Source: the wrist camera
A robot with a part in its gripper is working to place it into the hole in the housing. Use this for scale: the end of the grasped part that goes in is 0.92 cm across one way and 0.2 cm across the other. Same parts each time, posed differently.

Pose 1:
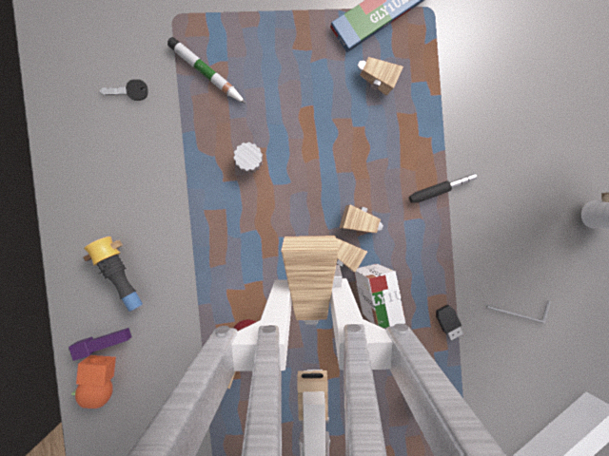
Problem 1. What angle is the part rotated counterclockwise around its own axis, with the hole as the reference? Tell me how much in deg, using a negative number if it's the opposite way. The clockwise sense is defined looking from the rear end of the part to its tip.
0

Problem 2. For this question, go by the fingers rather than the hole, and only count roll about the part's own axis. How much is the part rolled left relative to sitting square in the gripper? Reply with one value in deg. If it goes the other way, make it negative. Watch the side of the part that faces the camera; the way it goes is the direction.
0

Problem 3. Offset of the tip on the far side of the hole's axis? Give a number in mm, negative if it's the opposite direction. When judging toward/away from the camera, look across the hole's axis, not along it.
0.0

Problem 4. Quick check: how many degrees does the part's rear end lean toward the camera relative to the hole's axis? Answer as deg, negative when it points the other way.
0
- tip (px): (311, 323)
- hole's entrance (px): (312, 375)

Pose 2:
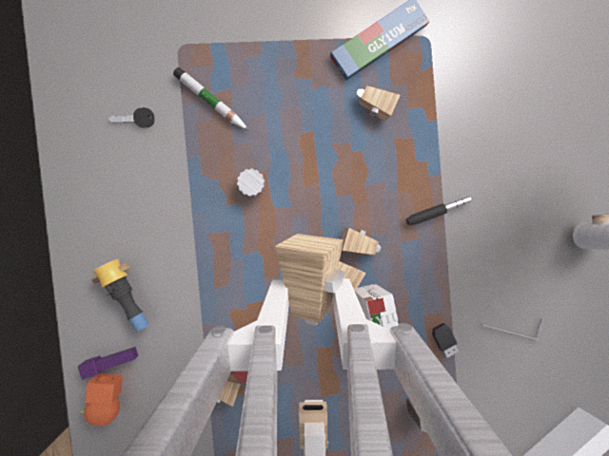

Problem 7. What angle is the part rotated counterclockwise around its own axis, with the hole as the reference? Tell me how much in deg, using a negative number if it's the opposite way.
-27

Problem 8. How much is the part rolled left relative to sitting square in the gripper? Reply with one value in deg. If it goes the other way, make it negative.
+27

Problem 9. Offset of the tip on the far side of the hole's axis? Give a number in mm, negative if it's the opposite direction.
-5.1

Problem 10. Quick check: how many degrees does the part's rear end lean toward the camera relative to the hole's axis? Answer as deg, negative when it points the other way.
0
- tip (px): (311, 323)
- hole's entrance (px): (312, 407)

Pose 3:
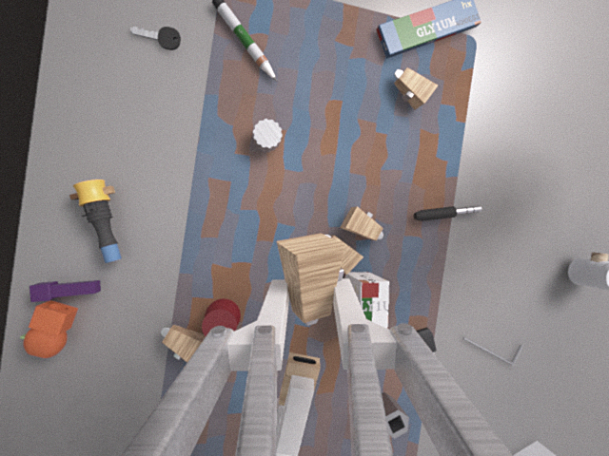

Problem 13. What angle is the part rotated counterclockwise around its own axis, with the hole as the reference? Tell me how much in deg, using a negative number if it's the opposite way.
+28

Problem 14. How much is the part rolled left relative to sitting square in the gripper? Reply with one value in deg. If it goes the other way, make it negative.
-28

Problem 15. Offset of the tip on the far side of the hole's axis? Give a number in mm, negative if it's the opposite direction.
+5.4

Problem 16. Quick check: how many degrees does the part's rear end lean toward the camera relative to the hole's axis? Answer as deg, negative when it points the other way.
+3
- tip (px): (311, 323)
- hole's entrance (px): (304, 360)

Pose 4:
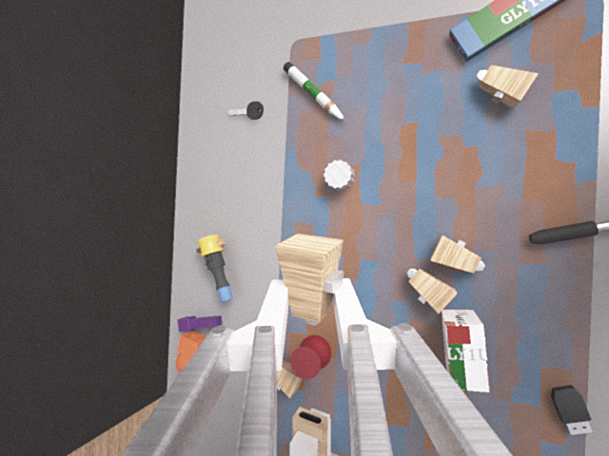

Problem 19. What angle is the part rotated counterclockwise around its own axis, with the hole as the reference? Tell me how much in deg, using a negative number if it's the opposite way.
-2

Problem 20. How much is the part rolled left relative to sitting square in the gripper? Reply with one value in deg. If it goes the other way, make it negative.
+28

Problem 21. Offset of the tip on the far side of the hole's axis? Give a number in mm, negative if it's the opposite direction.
+12.5

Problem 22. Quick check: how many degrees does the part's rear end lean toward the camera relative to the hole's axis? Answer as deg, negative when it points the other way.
+2
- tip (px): (311, 323)
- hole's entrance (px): (310, 417)
